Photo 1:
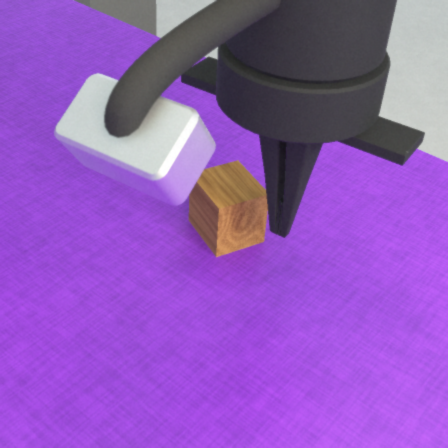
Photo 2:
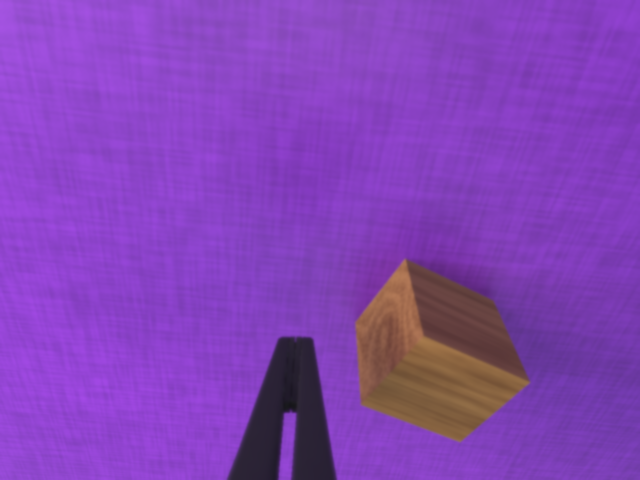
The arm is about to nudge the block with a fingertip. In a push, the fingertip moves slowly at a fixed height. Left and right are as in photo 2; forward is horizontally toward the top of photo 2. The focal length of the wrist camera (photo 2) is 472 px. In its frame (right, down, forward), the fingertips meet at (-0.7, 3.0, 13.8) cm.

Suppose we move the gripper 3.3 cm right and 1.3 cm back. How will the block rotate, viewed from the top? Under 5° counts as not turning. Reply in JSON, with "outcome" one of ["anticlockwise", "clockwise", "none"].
{"outcome": "none"}

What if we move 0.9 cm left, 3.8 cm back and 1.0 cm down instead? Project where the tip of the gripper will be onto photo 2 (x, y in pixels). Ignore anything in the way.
(274, 398)

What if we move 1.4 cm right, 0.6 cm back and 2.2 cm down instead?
(343, 306)

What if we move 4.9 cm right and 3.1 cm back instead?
(448, 411)

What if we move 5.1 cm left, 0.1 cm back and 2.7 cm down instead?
(151, 285)
